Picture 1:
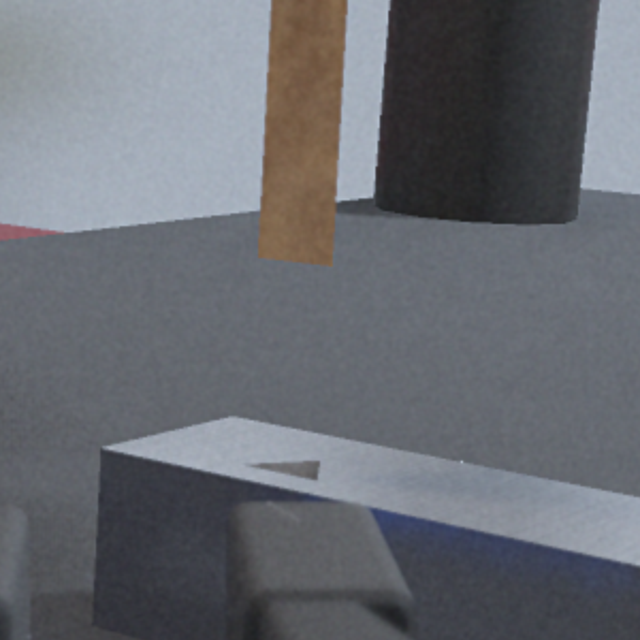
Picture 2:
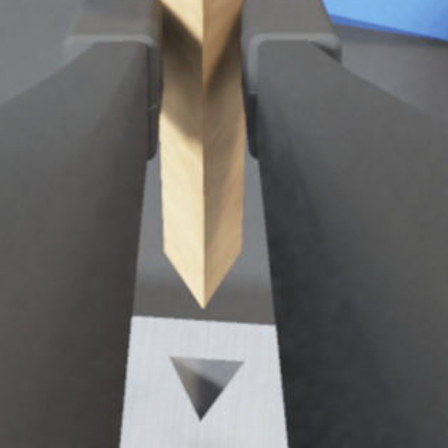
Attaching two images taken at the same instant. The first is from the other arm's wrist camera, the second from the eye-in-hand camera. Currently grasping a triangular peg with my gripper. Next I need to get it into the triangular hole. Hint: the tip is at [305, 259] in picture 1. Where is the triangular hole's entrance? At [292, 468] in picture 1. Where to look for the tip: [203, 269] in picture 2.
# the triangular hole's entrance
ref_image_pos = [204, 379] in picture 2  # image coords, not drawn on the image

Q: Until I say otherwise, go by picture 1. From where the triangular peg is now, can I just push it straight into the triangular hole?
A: Not yet. Roll the triangular peg 5.6° clockwise, as seen from its upper end. Then push it straight in.
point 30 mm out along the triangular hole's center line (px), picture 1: [311, 193]
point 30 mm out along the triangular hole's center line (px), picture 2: [201, 231]
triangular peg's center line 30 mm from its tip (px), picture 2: [202, 83]
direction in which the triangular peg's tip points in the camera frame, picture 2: [-0.02, 0.79, 0.61]
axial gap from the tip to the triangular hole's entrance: 23 mm
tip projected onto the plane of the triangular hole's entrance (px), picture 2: [205, 378]
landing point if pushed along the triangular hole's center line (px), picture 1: [291, 468]
